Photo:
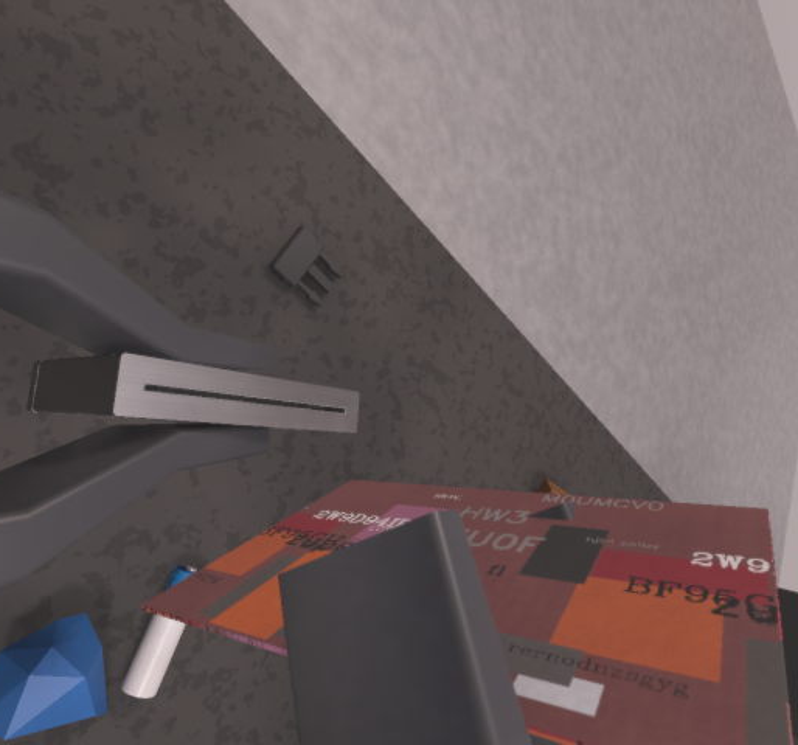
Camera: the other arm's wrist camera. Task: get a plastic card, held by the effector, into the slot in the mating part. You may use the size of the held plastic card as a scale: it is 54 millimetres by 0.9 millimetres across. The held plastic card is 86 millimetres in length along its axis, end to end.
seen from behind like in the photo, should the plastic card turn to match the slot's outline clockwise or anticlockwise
clockwise

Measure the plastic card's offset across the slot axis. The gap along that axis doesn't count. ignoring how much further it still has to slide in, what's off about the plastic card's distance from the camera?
it's too close

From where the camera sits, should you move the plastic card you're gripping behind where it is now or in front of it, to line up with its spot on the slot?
Behind

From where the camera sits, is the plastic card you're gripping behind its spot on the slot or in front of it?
In front

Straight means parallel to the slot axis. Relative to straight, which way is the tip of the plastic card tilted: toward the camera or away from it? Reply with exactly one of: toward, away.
toward

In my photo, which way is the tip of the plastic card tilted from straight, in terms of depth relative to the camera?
Toward the camera

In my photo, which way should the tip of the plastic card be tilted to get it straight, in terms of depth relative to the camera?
Away from the camera

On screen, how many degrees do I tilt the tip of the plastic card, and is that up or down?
2.4°, up

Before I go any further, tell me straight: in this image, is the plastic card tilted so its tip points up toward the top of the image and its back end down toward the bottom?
No

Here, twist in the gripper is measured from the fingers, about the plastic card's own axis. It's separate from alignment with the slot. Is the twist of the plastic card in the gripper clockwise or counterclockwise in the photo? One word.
counterclockwise

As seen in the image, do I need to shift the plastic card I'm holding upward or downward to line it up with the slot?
upward
